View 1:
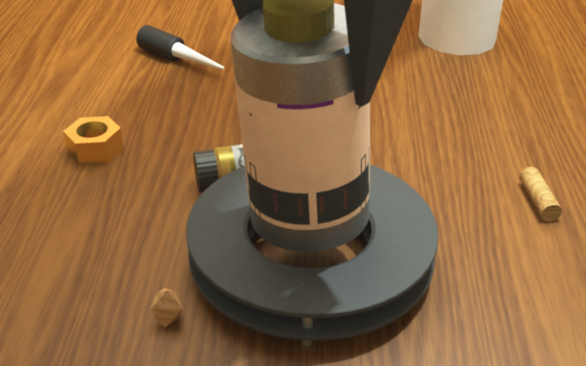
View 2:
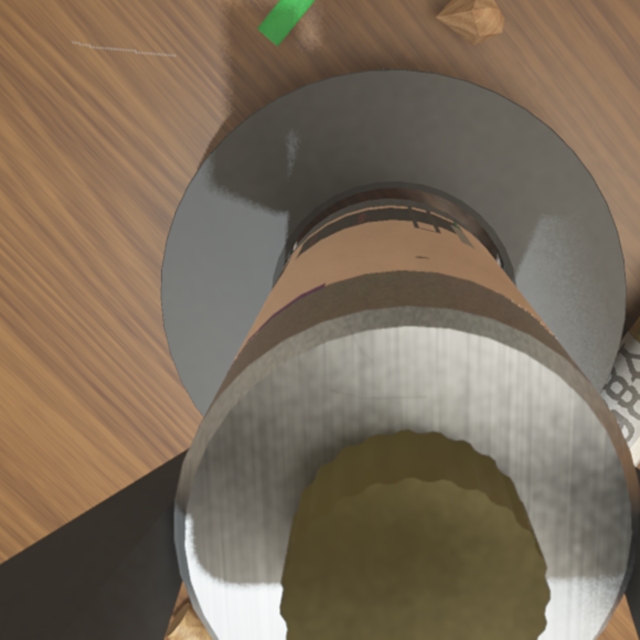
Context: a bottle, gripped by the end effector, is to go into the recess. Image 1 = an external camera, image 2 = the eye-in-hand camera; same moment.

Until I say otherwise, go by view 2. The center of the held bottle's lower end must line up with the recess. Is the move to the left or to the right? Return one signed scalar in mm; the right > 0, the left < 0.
+1.1
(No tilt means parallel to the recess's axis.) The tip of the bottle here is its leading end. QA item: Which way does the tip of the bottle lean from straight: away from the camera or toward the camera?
The tip leans 2.9° away from the camera.
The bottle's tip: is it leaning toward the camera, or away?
away
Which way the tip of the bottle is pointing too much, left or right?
It points too much to the left.
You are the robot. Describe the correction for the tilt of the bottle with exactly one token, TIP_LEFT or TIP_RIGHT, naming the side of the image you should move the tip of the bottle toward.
TIP_RIGHT
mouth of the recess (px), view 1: (309, 224)
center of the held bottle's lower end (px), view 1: (310, 215)
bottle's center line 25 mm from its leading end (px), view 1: (308, 177)
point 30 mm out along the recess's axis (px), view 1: (310, 178)
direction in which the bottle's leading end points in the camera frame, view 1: [0.06, 0.80, 0.60]
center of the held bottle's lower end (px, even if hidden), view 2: (389, 309)
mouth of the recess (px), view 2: (394, 303)
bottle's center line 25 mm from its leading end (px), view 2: (392, 337)
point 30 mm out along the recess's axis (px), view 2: (392, 342)
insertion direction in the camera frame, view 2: [0.02, -0.24, 0.97]
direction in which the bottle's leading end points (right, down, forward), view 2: [-0.03, -0.19, 0.98]
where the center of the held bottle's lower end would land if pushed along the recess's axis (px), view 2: (390, 300)
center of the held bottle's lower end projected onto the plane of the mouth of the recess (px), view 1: (309, 225)
